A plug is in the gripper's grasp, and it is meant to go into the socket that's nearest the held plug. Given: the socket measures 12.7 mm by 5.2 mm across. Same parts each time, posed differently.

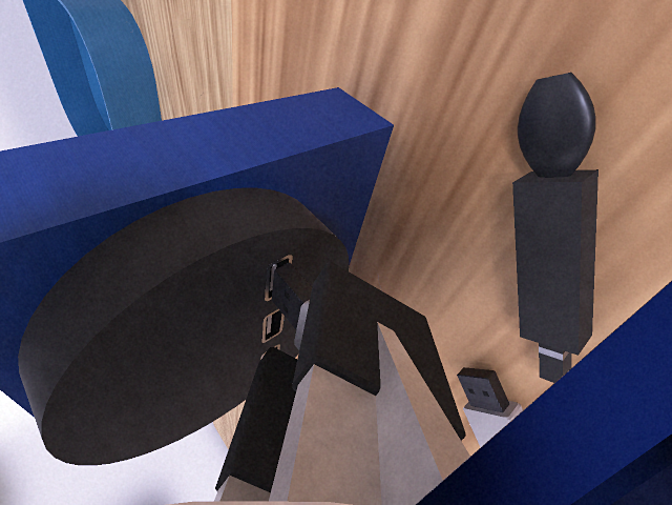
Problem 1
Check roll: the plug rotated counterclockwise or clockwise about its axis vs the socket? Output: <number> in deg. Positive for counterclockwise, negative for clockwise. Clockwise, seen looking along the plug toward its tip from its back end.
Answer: 0
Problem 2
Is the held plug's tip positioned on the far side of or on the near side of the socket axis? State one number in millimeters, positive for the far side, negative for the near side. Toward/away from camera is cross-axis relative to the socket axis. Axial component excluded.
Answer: -0.2
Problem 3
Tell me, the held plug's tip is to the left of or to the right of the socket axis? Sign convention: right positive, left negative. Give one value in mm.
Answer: -0.1
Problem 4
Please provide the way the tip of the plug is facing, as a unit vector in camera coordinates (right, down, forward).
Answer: [-0.64, -0.63, 0.43]
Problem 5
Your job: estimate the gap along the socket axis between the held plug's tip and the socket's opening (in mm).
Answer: 1.0 mm

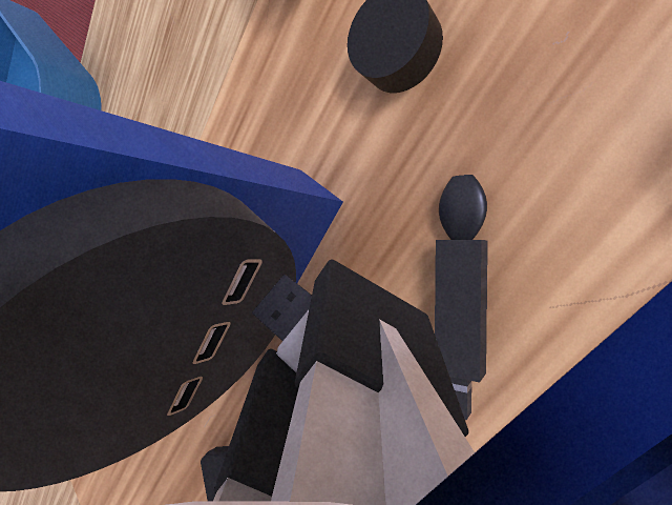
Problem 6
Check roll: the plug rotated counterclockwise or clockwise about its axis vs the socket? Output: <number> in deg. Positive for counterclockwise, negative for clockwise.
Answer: -31
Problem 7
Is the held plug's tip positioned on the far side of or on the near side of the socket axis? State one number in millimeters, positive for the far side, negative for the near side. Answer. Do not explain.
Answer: -2.3
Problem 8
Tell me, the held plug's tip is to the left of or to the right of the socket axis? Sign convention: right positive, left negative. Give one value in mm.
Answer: +3.0
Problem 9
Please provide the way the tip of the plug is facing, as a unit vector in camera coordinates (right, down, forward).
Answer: [-0.74, -0.49, 0.47]
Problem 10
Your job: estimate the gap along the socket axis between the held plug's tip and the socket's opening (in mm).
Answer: 10.2 mm

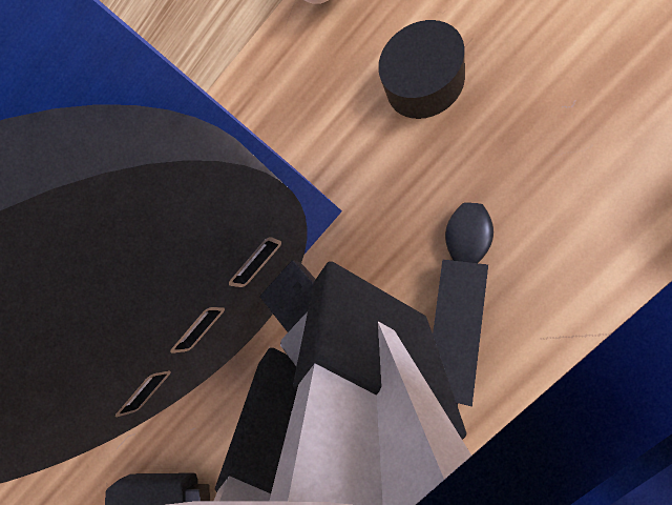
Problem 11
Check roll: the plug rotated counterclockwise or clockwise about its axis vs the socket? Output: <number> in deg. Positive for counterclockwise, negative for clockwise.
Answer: +1
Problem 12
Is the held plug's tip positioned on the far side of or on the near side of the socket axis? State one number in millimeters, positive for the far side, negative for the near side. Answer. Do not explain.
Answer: +4.7
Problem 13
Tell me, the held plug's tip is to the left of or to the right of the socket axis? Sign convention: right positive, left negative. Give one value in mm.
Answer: +1.7
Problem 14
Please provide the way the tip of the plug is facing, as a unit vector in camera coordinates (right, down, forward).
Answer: [-0.64, -0.66, 0.39]
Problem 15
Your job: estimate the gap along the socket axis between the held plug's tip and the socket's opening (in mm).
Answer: 5.0 mm
